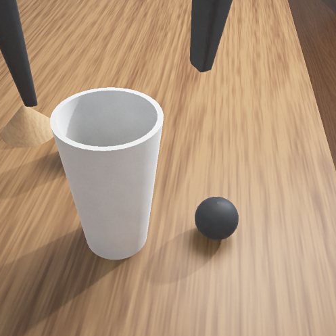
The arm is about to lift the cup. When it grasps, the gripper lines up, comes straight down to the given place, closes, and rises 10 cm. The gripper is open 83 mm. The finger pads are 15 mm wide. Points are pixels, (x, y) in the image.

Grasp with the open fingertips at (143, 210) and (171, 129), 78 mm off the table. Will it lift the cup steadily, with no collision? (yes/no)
no
